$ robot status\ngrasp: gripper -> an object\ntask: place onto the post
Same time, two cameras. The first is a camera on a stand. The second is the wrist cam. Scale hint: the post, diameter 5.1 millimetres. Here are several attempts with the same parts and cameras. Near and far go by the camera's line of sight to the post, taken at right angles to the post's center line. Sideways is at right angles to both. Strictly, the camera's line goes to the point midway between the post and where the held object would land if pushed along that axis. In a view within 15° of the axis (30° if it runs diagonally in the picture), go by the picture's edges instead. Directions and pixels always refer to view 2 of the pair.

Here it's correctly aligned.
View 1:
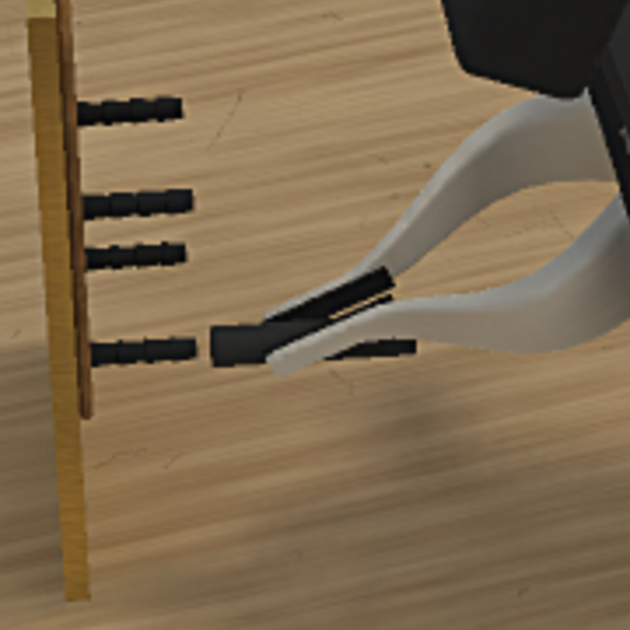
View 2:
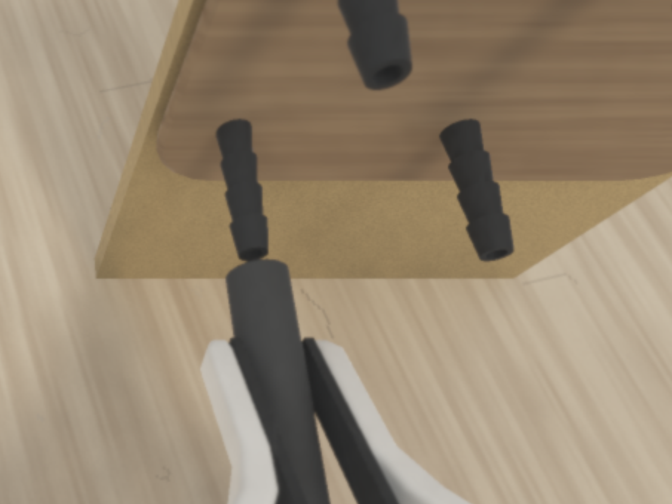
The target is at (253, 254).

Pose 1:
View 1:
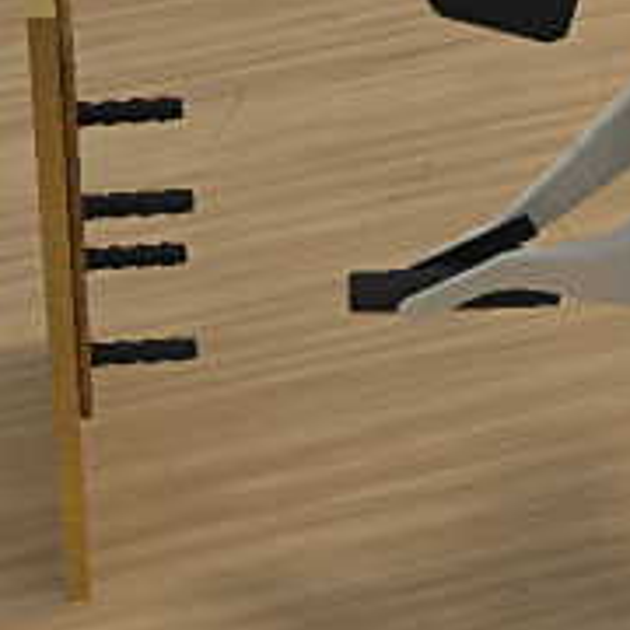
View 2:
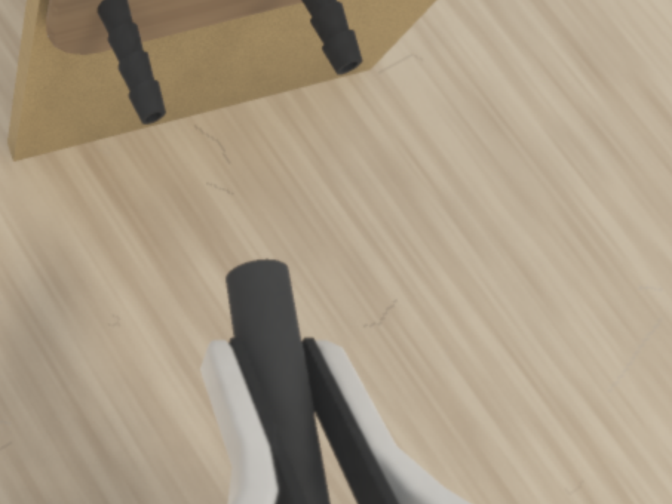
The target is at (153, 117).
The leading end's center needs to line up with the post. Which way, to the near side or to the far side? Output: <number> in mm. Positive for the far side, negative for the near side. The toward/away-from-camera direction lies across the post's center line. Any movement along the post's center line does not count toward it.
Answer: 7.8
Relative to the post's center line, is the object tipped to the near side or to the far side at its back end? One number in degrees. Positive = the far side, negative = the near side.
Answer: -16
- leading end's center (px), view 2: (256, 272)

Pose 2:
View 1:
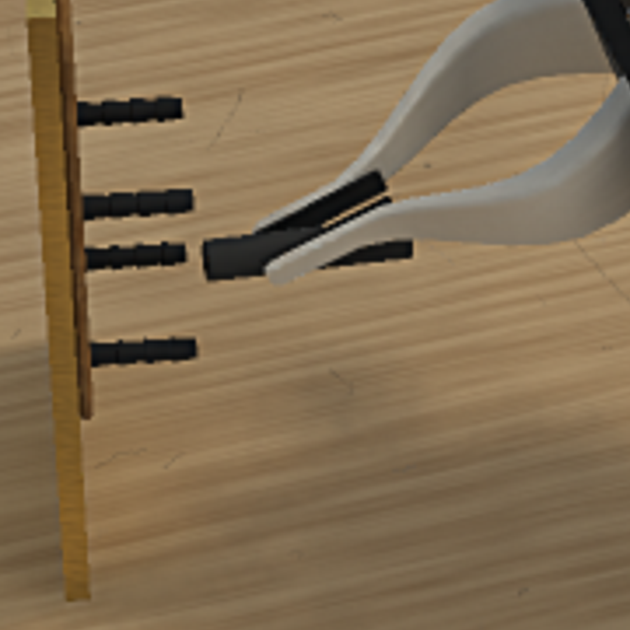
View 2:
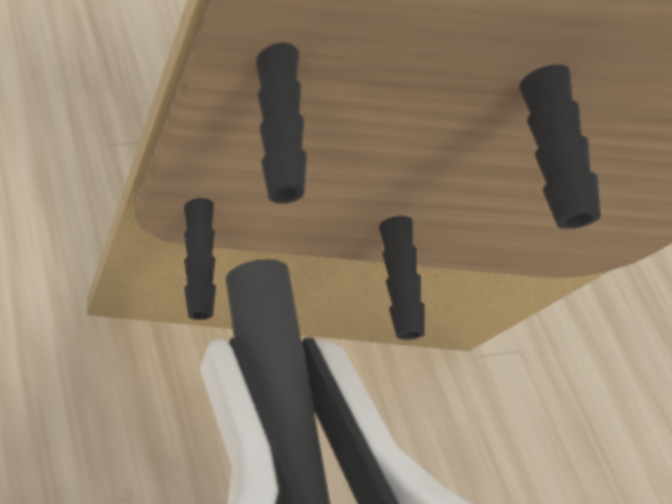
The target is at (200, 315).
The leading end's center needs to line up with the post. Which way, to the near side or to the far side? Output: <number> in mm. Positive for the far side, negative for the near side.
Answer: 17.2
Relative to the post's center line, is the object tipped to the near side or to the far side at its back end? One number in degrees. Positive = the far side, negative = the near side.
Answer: 3
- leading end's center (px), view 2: (256, 272)

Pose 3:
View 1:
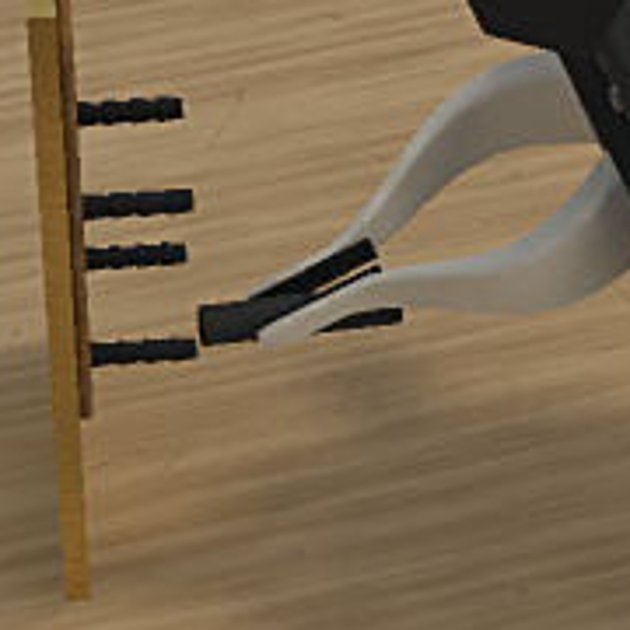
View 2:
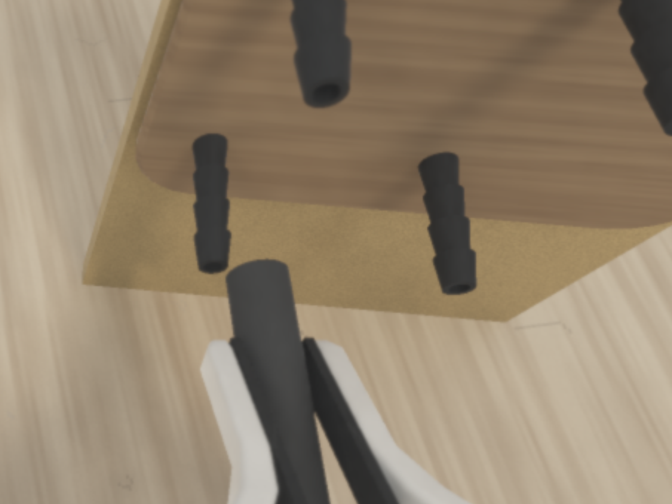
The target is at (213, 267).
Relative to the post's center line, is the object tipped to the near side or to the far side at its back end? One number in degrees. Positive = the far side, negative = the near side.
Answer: 2
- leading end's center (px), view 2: (256, 272)

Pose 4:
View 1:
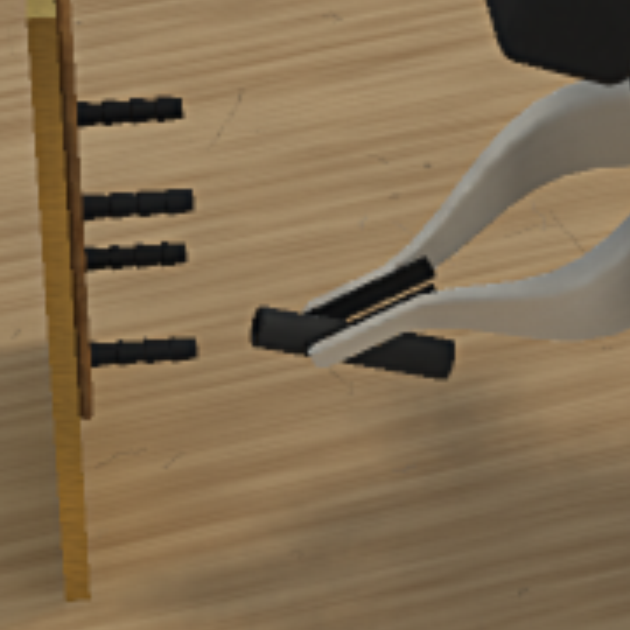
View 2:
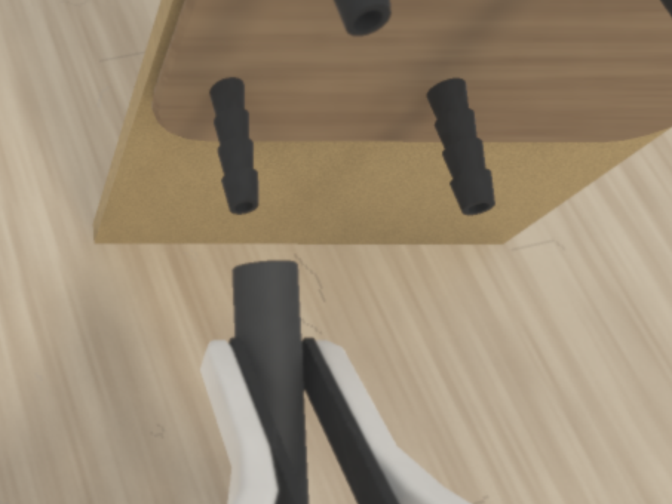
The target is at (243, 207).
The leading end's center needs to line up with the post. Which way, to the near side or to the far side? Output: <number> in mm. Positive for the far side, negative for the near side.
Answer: 4.3
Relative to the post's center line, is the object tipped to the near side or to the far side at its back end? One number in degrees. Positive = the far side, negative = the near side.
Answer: 17
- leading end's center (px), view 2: (264, 265)
